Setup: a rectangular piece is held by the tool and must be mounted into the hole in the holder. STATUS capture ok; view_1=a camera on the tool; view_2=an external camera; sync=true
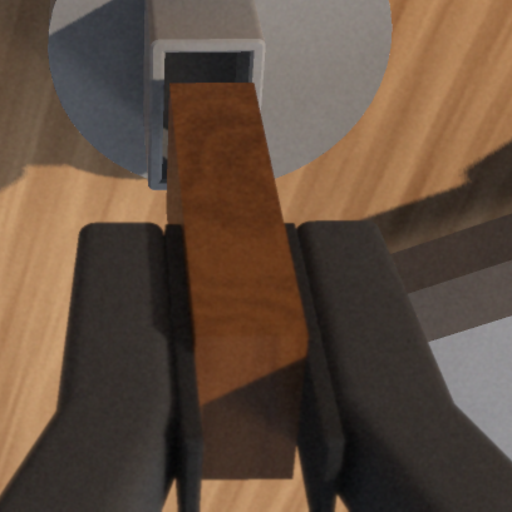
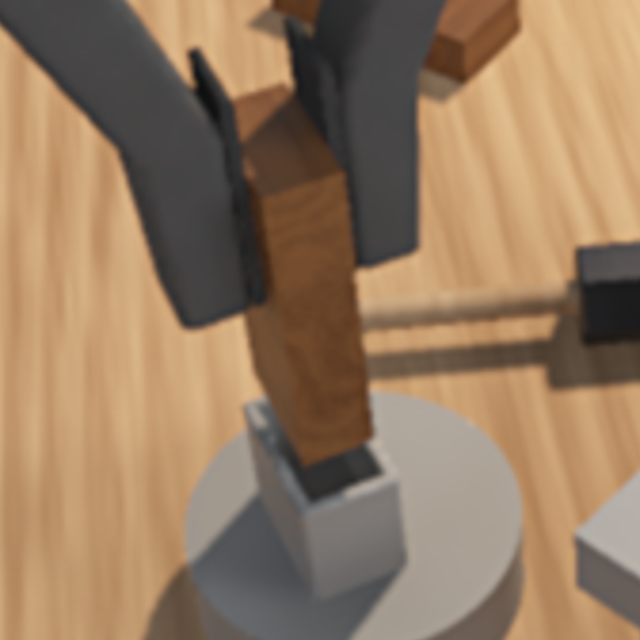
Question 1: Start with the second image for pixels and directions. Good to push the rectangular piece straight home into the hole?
Yes. It's lined up and straight, so slide it straight in.
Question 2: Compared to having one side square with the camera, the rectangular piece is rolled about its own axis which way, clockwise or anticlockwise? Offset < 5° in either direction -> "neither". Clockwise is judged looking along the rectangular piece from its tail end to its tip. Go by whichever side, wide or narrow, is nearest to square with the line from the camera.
Anticlockwise
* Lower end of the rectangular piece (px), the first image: (208, 147)
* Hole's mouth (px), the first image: (204, 118)
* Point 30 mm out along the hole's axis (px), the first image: (223, 249)
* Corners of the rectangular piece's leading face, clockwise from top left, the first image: (169, 83), (254, 82), (245, 208), (166, 208)
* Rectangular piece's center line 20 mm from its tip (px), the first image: (221, 237)
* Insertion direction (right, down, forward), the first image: [0.01, -0.54, 0.84]
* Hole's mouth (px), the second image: (318, 439)
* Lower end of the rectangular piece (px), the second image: (313, 405)
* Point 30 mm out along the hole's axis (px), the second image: (296, 291)
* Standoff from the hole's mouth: 7 mm
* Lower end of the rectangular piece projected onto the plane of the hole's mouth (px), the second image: (318, 439)
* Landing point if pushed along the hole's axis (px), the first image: (204, 118)
